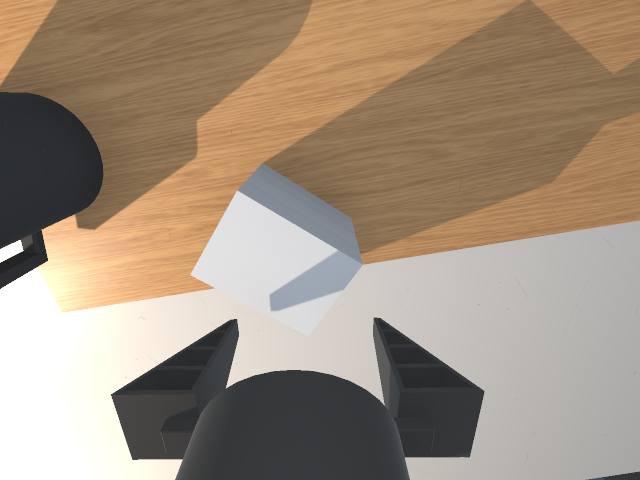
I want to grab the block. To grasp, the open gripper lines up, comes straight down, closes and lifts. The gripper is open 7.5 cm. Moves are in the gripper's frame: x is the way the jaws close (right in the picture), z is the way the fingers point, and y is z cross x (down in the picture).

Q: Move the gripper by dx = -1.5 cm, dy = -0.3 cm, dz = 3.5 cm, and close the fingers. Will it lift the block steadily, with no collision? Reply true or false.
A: false

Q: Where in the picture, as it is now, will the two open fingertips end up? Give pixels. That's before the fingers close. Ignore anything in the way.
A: (226, 290) and (342, 288)

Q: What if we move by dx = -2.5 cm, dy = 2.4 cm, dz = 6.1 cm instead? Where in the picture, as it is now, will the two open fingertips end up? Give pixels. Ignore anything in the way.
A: (226, 304) and (326, 303)

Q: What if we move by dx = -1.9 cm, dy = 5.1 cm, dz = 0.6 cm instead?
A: (218, 388) and (337, 387)

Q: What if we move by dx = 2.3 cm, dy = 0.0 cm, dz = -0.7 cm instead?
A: (278, 335) and (418, 333)

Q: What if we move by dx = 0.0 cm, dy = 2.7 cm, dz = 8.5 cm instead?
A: (264, 290) and (356, 289)
